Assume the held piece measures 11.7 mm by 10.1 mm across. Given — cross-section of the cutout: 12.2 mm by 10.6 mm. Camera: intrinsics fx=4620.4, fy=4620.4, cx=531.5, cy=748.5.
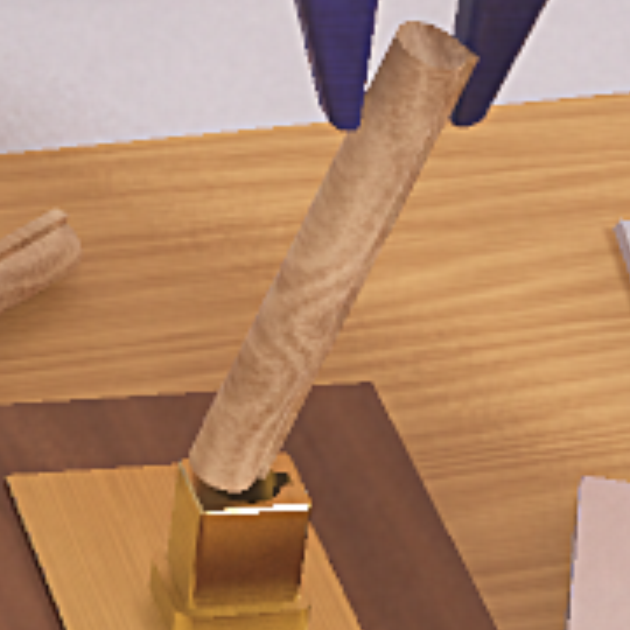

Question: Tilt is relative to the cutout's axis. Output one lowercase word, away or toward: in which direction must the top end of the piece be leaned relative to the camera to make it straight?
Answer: away
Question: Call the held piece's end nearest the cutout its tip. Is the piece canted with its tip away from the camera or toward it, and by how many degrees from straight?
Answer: Tip away from the camera, 2.4°
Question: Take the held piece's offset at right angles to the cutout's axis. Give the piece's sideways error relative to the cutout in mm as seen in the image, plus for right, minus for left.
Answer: -4 mm
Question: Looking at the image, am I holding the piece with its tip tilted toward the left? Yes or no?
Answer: Yes
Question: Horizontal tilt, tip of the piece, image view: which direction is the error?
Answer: Left
